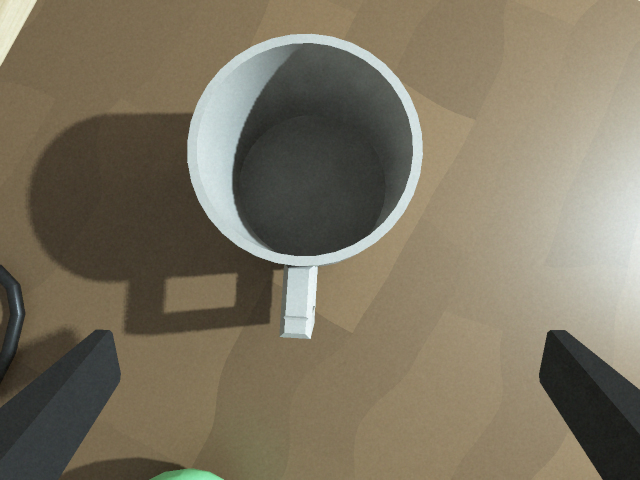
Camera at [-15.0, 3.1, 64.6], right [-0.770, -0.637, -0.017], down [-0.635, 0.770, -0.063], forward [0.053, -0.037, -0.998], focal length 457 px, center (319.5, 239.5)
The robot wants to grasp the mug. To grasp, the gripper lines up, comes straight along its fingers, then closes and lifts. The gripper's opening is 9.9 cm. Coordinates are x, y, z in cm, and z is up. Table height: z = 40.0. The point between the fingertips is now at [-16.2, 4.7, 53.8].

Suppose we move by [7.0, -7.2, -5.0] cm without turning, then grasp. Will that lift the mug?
No.

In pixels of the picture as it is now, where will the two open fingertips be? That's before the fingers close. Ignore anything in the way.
[166, 43] and [444, 40]

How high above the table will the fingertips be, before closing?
8.8 cm
